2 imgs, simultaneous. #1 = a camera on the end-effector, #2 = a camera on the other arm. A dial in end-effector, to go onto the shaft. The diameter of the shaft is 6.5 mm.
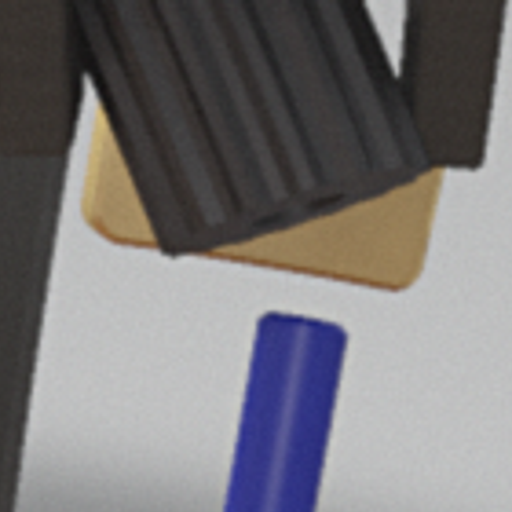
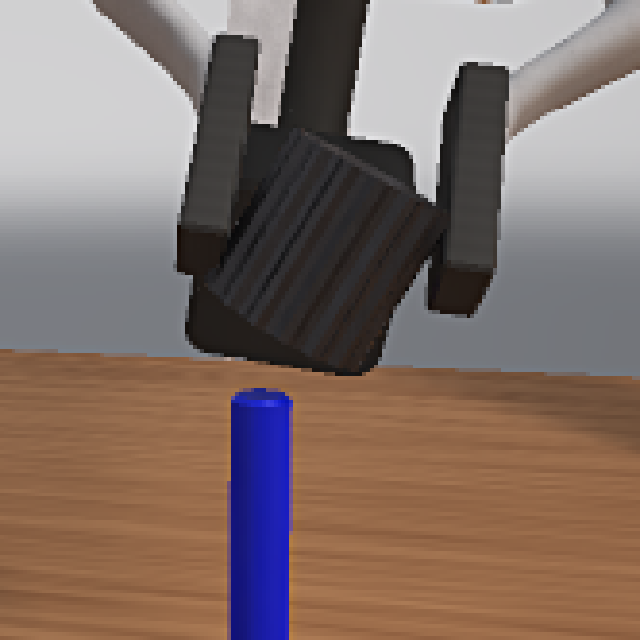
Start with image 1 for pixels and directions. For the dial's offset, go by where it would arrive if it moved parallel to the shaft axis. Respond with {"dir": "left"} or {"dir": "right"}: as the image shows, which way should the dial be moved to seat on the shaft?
{"dir": "right"}

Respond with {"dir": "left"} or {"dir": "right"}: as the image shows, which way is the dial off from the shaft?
{"dir": "left"}

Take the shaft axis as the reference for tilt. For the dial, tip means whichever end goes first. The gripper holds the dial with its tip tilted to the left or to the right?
The tip is tilted to the right.

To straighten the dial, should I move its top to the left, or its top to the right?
Top to the right

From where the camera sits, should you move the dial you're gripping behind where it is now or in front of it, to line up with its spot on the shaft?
Behind

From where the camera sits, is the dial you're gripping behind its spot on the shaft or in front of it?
In front

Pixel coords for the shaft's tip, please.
(304, 318)

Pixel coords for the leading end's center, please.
(297, 210)

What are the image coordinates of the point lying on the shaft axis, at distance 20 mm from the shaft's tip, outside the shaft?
(353, 52)

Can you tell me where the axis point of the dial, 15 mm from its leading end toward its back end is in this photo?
(217, 15)

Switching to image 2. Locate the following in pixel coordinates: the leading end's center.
(280, 323)

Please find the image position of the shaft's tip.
(261, 394)

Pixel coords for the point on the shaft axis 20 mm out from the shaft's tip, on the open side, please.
(263, 207)

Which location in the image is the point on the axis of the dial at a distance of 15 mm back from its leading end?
(354, 203)

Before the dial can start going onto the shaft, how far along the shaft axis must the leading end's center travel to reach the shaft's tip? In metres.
0.0070 m

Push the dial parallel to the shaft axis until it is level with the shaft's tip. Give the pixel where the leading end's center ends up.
(279, 386)

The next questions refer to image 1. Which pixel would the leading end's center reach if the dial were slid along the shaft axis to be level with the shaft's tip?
(279, 309)
